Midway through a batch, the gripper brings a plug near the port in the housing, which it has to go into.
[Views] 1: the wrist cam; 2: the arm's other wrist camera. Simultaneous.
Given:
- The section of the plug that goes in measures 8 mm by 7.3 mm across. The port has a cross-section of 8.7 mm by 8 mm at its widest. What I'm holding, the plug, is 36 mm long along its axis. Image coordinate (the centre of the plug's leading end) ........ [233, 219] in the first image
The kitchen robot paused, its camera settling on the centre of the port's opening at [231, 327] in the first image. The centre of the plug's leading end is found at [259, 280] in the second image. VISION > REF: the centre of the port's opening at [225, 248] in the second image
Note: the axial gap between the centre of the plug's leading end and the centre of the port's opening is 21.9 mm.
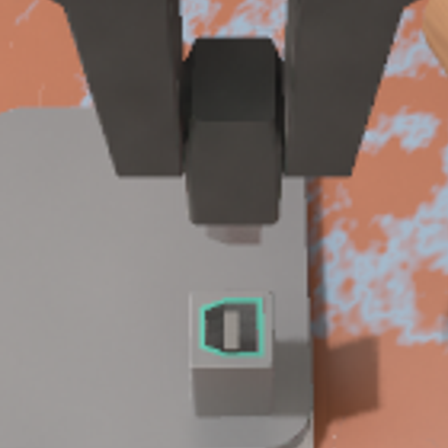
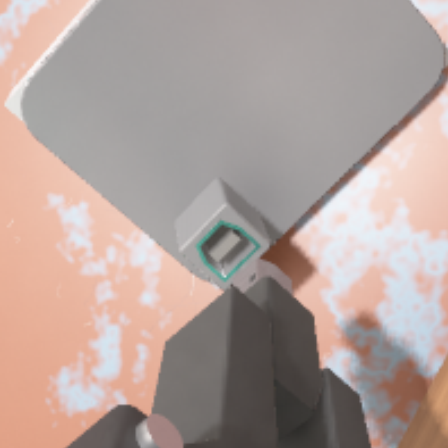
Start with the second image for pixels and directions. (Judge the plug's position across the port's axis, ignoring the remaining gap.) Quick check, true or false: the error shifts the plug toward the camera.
True

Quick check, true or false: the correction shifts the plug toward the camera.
False

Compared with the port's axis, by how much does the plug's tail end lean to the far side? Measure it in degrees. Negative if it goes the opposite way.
5

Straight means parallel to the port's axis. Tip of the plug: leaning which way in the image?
Right

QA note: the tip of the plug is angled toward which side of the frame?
Right
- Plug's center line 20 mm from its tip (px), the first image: [233, 149]
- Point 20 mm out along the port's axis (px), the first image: [229, 254]
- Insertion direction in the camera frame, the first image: [-0.01, 0.48, 0.88]
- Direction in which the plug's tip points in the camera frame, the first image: [-0.02, 0.33, 0.94]
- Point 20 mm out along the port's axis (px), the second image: [237, 291]
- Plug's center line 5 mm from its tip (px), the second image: [260, 295]
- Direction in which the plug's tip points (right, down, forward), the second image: [0.00, -0.57, 0.82]
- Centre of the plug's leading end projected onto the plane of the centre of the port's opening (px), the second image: [244, 234]
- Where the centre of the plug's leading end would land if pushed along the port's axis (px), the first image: [235, 301]
